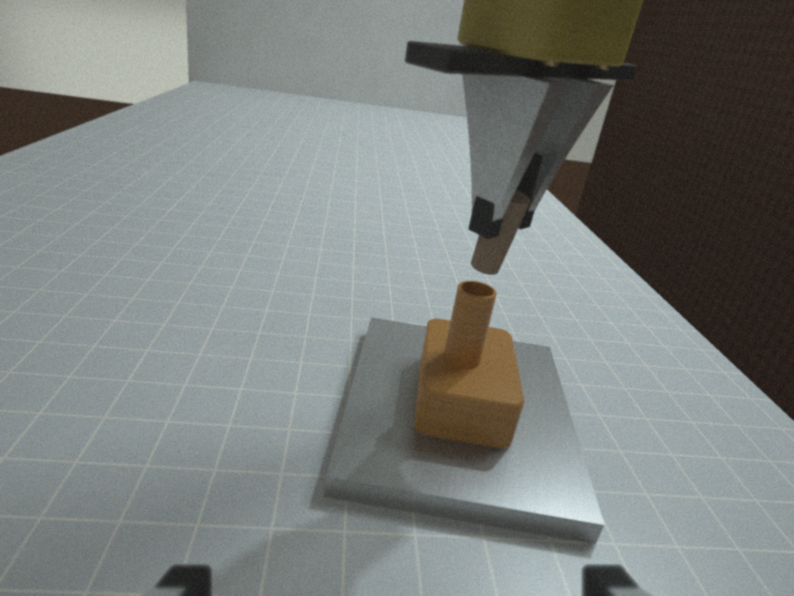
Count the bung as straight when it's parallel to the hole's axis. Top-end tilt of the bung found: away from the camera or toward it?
The top end is tilted 6° toward the camera.
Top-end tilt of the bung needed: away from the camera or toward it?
The top end needs tilting 6° away from the camera.
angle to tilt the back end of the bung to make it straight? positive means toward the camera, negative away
-6°
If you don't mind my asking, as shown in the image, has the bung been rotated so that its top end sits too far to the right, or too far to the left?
Its top end sits 7° too far to the right.
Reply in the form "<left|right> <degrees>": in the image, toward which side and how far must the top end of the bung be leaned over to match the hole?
left 7
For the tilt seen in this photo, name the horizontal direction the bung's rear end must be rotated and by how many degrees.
Left, 7°
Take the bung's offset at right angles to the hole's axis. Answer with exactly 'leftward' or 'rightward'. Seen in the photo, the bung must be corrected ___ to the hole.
leftward
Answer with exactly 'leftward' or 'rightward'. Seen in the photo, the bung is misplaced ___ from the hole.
rightward
